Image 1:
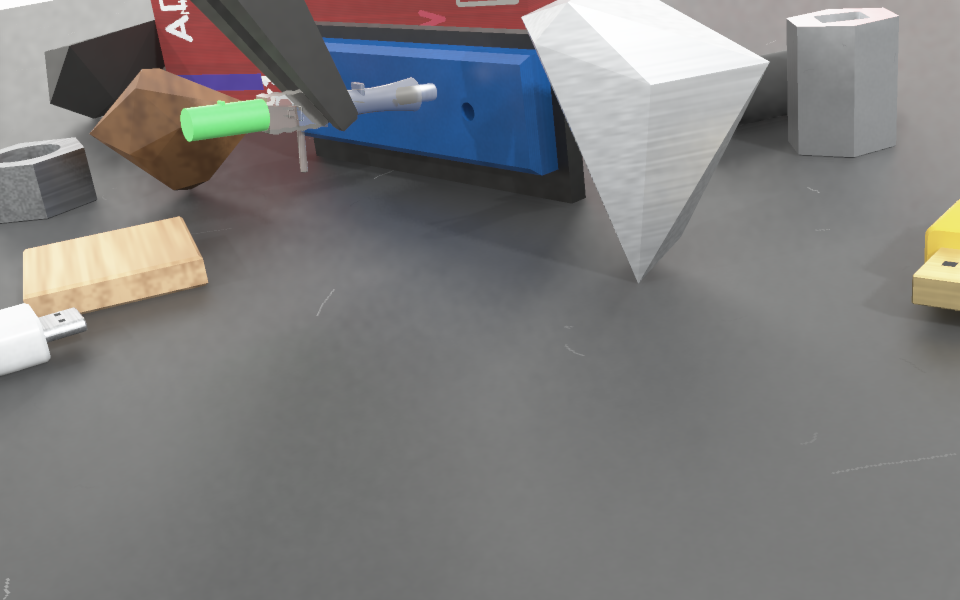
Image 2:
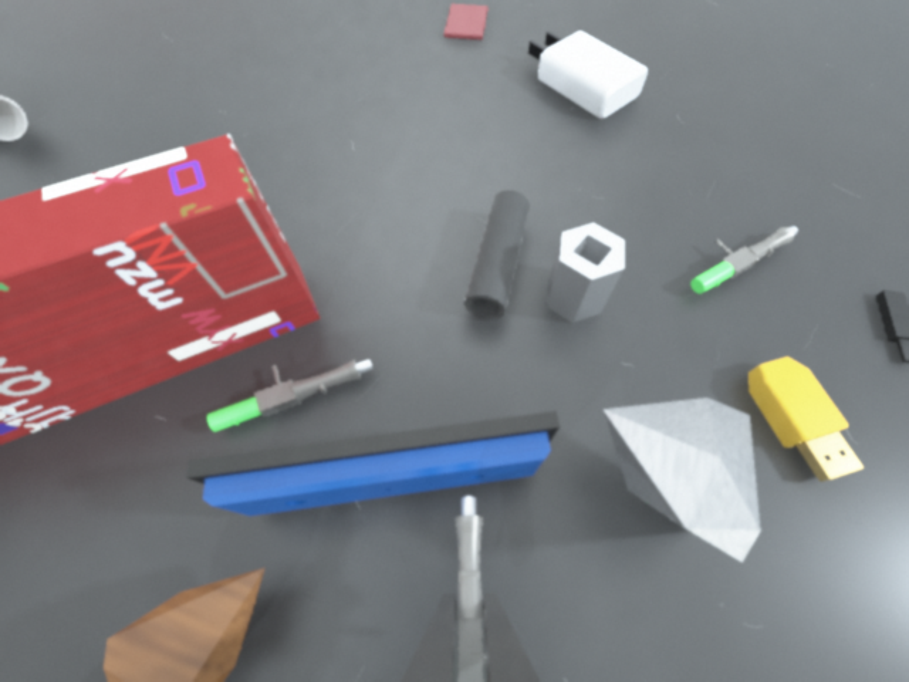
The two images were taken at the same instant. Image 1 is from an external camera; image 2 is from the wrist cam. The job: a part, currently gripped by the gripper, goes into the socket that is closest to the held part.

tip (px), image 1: (432, 91)
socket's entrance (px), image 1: (467, 111)
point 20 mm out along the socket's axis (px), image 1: (394, 135)
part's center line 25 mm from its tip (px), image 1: (324, 106)
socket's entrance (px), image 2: (477, 476)
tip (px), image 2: (468, 498)
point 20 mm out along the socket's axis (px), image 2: (489, 557)
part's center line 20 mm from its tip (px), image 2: (469, 587)
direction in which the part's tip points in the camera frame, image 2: [0.00, -0.84, 0.54]
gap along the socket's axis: 5.9 mm
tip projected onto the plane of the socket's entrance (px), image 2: (465, 474)
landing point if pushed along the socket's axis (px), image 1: (454, 85)

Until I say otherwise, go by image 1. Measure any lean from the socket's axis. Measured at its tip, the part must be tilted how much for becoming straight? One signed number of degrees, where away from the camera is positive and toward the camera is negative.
+6°

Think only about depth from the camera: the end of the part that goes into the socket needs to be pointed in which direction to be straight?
Away from the camera

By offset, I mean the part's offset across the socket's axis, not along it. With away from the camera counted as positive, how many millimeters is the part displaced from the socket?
1.8 mm

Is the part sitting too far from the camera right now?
Yes

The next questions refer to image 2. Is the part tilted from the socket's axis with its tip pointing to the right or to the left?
right

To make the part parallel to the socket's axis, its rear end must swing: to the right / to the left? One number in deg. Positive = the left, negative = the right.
-7
